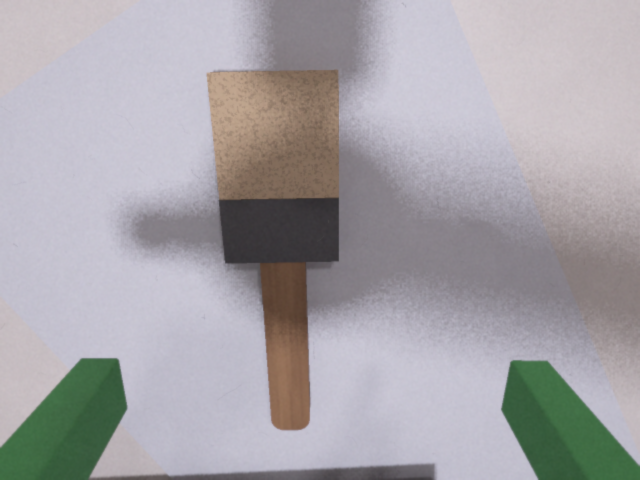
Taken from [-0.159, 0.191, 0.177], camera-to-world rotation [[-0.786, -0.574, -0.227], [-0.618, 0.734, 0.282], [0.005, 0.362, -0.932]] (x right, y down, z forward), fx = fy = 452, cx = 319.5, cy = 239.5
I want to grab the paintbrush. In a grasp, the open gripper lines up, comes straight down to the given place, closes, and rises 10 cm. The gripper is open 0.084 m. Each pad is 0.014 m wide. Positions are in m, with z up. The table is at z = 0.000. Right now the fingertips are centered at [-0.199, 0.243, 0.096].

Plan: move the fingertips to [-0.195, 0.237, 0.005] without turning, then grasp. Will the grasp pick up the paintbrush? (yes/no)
yes

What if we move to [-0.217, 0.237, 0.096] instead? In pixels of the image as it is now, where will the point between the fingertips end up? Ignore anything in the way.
[398, 408]

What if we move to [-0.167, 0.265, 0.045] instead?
[196, 274]

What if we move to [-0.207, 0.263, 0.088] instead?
[292, 430]

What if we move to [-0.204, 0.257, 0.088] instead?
[298, 409]

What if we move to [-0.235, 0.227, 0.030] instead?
[422, 288]

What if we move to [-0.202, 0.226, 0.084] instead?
[372, 309]

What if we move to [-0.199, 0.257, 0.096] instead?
[278, 423]
